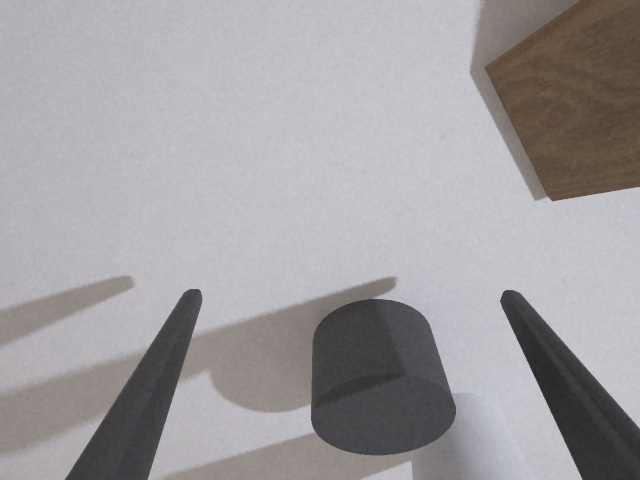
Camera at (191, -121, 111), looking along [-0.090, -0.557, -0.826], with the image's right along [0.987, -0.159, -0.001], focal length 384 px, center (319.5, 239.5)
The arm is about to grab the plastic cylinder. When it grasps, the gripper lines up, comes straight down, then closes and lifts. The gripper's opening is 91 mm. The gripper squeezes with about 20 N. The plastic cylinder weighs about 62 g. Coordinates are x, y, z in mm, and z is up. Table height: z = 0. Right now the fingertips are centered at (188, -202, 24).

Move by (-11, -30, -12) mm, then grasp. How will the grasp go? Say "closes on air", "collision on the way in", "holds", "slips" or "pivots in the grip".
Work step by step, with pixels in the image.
Open fingertips: (208, 336) and (451, 337)
Their height above the table: 12 mm
Way in: clear.
The fingers overlap it by 22 mm from their tips.
They meet a corner or a slope.
That's too steep for friction to hold.
Answer: slips

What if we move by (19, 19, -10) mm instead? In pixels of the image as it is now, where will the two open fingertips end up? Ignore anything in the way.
(250, 217) and (559, 218)

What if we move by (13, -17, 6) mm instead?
(255, 344) and (546, 345)
